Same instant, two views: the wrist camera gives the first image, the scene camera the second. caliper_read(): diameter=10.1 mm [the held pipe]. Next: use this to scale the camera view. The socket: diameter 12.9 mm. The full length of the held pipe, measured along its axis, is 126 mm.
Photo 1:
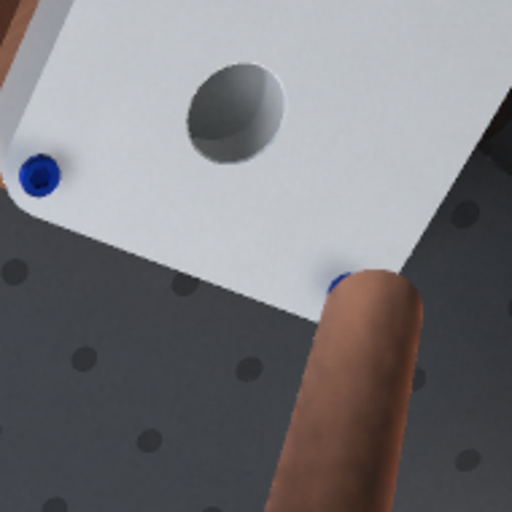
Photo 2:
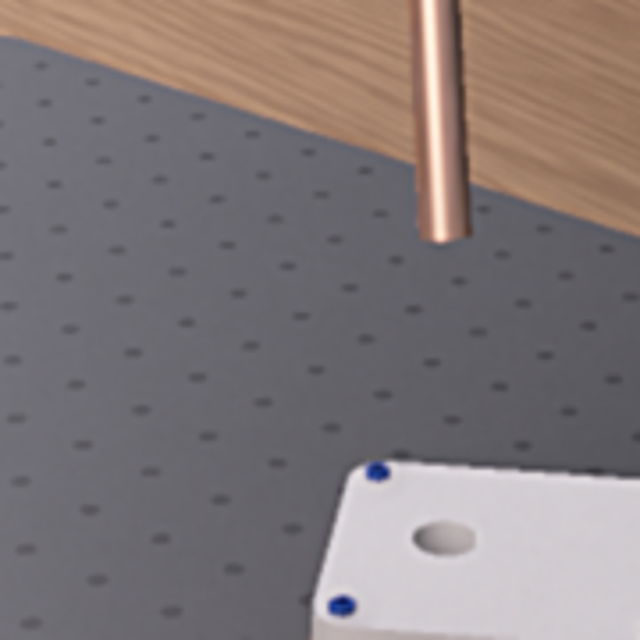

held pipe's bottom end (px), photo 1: (371, 315)
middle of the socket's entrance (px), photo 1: (236, 114)
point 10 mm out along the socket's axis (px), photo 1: (254, 135)
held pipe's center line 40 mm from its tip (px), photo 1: (334, 479)
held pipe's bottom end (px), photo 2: (445, 237)
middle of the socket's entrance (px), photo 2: (446, 538)
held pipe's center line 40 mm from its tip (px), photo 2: (435, 26)
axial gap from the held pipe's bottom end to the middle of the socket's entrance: 64 mm
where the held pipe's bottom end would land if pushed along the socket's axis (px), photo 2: (430, 539)
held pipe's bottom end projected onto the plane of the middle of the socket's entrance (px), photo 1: (230, 137)

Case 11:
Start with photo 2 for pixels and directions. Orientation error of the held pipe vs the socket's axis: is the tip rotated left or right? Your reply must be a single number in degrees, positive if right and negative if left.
6

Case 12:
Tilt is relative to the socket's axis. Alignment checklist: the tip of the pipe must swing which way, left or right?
left

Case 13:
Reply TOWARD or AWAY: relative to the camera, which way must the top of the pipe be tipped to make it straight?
TOWARD

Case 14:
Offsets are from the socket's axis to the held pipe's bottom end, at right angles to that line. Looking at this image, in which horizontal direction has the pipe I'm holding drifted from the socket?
To the left.

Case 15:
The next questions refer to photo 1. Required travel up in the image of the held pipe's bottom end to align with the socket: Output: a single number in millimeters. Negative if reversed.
3

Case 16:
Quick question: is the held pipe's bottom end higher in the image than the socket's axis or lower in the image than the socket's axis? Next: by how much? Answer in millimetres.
lower, 3 mm
